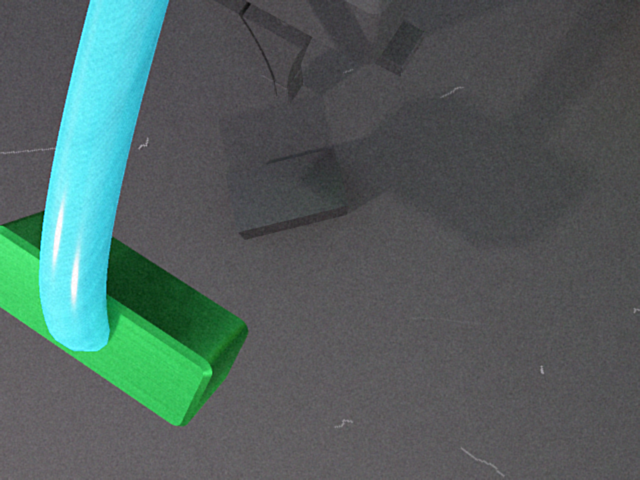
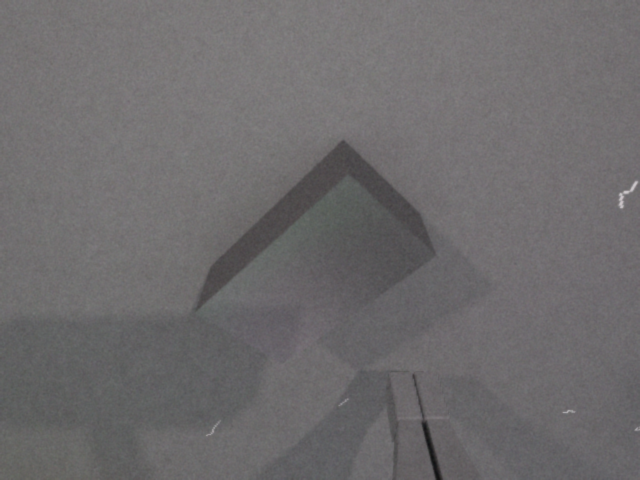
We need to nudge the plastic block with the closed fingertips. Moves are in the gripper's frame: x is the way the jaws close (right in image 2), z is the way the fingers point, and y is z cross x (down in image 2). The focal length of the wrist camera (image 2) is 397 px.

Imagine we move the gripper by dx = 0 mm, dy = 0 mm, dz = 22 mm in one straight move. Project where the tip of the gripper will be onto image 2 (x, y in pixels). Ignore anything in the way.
(398, 330)

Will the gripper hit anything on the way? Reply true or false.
true
